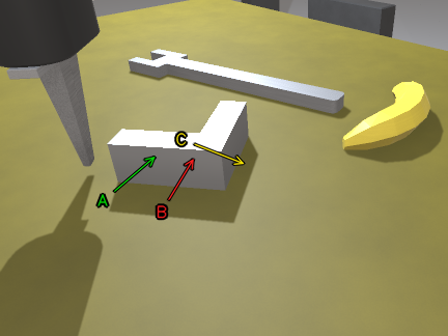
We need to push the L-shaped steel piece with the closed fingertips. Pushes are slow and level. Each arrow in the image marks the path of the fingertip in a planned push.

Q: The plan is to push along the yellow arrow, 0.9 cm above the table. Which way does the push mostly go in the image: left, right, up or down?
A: right

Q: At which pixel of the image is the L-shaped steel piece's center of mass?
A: (195, 148)

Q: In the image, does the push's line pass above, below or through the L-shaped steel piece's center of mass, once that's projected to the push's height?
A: Above it

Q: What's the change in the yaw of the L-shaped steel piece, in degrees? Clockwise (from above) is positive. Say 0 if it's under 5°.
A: 28
